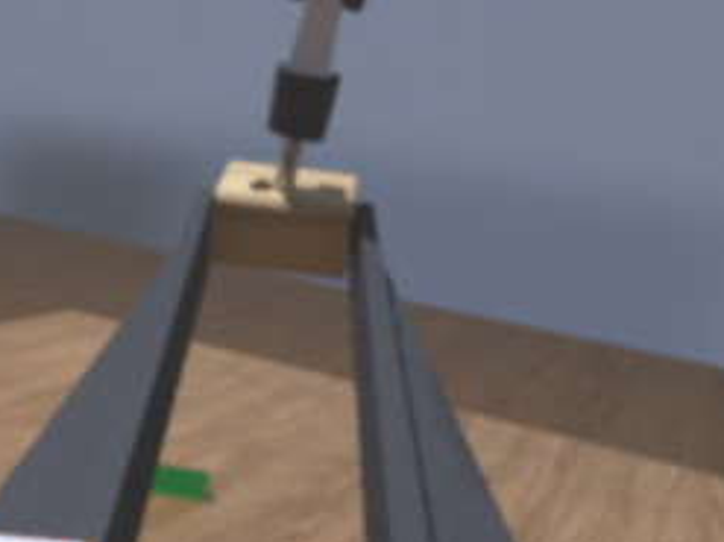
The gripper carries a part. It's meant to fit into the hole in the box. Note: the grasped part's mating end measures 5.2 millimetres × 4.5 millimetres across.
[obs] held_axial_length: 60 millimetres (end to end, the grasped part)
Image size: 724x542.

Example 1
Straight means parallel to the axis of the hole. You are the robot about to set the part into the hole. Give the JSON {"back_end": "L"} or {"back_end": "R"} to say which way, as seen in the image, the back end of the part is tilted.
{"back_end": "R"}

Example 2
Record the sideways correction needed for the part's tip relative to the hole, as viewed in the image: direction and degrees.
Right, 9°

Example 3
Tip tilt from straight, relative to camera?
8° toward the camera.

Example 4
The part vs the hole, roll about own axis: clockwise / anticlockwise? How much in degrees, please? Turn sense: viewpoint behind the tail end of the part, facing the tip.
Hard to tell from this view: somewhere between 50° clockwise and 4° anticlockwise. I'd look again from closer, or from another side.
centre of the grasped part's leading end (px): (284, 184)
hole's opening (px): (261, 185)
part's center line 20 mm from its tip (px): (304, 92)
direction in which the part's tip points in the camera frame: [-0.20, 0.93, 0.29]

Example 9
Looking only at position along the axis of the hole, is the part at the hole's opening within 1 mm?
yes
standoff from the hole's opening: 0.7 mm
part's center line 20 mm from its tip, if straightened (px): (289, 94)
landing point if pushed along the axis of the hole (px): (283, 187)
